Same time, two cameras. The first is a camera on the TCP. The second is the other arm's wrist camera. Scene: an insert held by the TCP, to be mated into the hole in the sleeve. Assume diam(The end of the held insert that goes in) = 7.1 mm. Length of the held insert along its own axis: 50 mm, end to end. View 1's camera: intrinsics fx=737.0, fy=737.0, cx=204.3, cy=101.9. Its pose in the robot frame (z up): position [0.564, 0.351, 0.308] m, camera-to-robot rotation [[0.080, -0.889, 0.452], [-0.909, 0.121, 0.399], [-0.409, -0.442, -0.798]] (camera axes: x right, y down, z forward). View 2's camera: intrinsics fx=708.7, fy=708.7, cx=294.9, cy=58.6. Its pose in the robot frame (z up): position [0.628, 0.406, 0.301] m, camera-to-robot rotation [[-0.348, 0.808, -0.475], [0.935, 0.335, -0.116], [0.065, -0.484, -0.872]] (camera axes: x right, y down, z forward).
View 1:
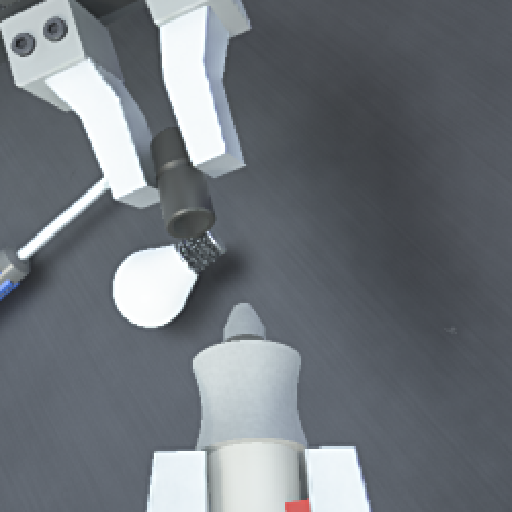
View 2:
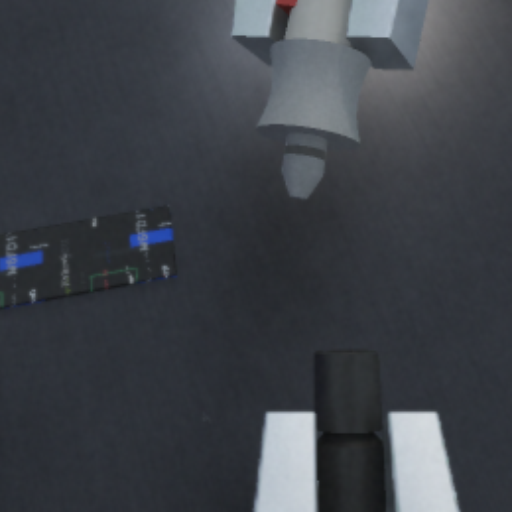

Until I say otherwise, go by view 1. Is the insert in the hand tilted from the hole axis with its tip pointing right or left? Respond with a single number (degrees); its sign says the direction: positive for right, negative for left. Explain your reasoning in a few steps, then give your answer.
Tip at (243, 307)
30 mm back along its center line: (254, 495)
If it were straight, that would be at (289, 490)
The difference has a component of 35.5 px left
At about 6.8 px/mm, that's 35.5 / 6.8 = 5.2 mm
Its back end leans asin(5.2 / 30) = 10° that way, so its tip points right
Answer: 10
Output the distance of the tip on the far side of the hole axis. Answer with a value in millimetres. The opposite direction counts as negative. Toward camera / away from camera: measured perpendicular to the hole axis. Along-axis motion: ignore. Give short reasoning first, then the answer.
View 1: tip at (243, 307), hole at (190, 224)
View 2: tip at (298, 197), hole at (346, 350)
Let g be the gap along the axis, d the offset away from view 1's camera, and s the offset to the right in view 1
s ≈ 5.9 mm
In view 1 it looks 15.8 mm out along the axis: 0.83 g + 0.56 d - 0.01 s = 15.8
In view 2 it looks 23.5 mm out along the axis: 1.0 g + 0.03 d + 0.01 s = 23.5
Solving: g = 23.6 mm, d = -6.7 mm
Answer: -6.7
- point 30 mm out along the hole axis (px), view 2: (340, 166)
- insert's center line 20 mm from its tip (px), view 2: (316, 83)
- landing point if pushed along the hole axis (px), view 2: (299, 352)
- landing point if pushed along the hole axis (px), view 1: (215, 198)
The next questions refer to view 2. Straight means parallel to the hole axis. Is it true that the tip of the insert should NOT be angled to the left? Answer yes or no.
yes
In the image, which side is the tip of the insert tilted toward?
Left
